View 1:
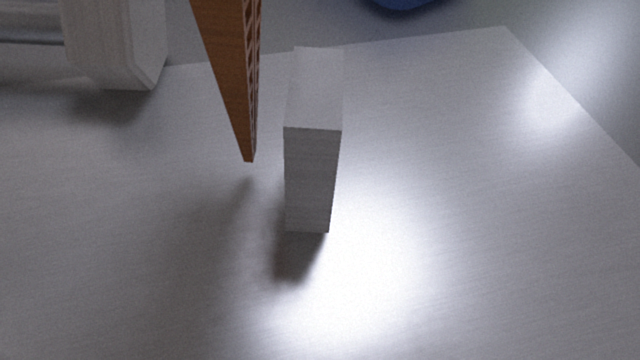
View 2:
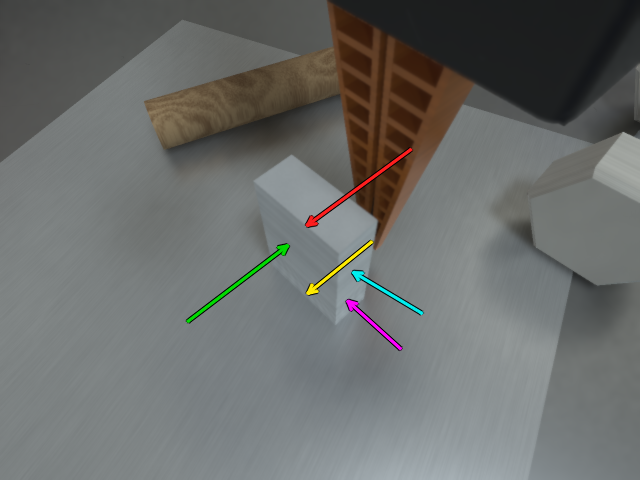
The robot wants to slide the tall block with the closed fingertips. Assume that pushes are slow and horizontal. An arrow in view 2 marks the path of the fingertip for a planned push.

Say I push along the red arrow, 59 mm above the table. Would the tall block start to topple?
Yes
